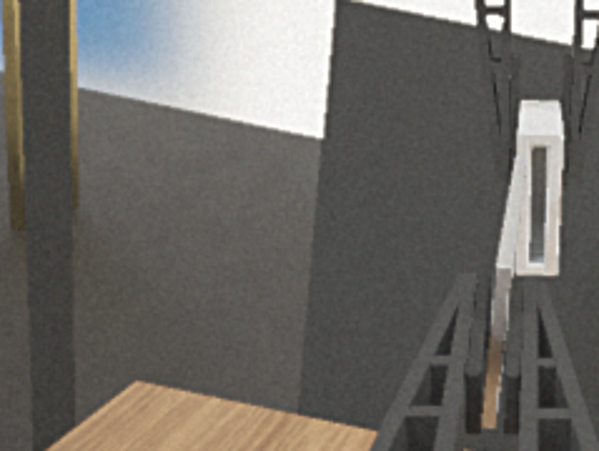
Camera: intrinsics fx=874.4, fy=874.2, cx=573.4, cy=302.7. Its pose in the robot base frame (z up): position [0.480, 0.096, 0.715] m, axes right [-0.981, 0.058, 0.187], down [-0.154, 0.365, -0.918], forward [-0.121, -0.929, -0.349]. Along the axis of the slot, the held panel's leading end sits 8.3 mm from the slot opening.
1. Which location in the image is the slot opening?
[538, 207]
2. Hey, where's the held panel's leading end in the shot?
[515, 215]
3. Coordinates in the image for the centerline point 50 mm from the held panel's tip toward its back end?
[501, 306]
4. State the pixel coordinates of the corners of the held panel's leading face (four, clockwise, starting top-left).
[516, 154], [526, 156], [513, 273], [503, 272]
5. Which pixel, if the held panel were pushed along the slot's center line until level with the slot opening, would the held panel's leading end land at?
[515, 202]
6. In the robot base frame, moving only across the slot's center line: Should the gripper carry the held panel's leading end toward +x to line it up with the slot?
no
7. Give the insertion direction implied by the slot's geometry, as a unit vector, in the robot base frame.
[0.00, -0.99, 0.11]
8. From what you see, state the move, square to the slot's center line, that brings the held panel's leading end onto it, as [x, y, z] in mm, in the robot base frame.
[-5.3, 0.0, -0.4]
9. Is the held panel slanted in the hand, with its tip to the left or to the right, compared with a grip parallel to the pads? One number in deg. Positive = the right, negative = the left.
1.2
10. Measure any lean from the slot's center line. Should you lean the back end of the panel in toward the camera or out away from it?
away
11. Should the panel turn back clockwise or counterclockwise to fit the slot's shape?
counterclockwise
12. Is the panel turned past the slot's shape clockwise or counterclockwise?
clockwise
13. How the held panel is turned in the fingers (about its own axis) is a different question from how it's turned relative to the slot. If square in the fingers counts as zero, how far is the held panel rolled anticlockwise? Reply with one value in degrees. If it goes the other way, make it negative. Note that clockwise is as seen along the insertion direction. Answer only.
-4.8
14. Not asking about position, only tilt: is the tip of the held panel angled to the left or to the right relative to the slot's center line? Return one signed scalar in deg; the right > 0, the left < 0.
1.3
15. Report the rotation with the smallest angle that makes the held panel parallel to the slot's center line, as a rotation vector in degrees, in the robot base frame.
[-4, 0, 2]
